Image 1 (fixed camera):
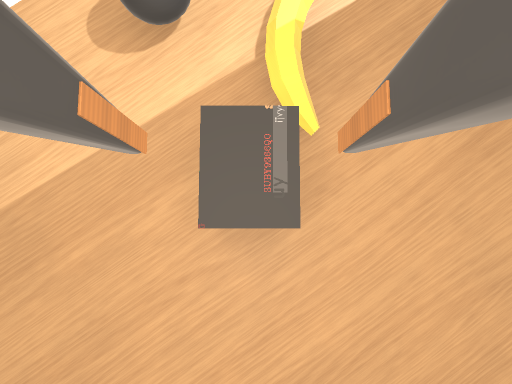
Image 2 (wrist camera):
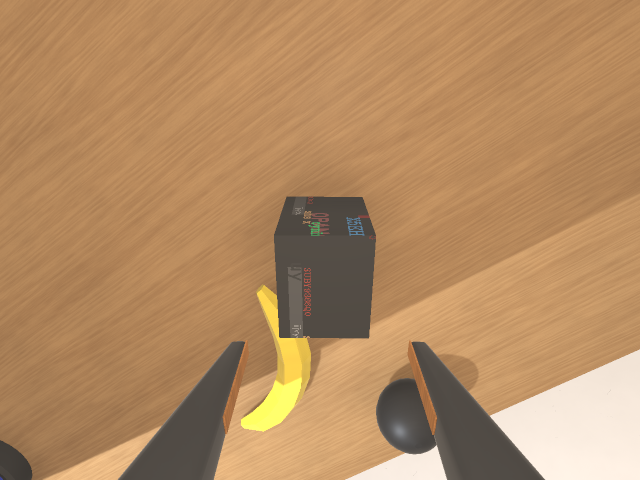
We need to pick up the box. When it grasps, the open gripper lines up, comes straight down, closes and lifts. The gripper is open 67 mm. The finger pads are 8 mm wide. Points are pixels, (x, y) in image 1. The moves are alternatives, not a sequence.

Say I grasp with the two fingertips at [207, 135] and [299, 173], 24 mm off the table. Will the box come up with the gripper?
Yes

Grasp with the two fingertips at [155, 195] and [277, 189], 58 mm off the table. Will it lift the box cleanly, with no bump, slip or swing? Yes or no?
No

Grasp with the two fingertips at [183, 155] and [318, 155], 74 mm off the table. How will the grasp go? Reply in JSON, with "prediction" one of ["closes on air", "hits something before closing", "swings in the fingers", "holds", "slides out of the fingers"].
{"prediction": "closes on air"}

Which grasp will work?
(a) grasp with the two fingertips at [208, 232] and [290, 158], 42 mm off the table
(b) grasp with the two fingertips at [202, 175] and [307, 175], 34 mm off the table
(b)

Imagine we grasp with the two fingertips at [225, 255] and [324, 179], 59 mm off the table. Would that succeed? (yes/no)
no

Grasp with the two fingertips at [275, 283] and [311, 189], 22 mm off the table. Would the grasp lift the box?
No.

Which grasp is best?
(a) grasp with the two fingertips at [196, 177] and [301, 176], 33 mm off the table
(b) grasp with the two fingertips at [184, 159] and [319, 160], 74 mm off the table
(a)

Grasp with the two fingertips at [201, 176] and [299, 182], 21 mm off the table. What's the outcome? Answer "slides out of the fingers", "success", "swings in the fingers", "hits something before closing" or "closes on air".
success

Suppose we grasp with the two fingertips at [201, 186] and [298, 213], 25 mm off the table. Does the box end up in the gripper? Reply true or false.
true

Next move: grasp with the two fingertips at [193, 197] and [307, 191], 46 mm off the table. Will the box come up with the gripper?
Yes
